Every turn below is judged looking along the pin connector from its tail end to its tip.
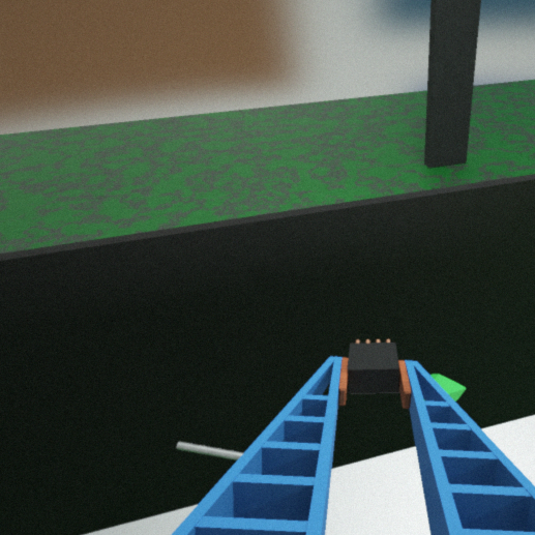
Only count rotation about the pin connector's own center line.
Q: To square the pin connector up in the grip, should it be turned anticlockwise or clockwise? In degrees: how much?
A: Clockwise, 5°
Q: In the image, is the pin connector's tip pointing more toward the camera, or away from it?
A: Away
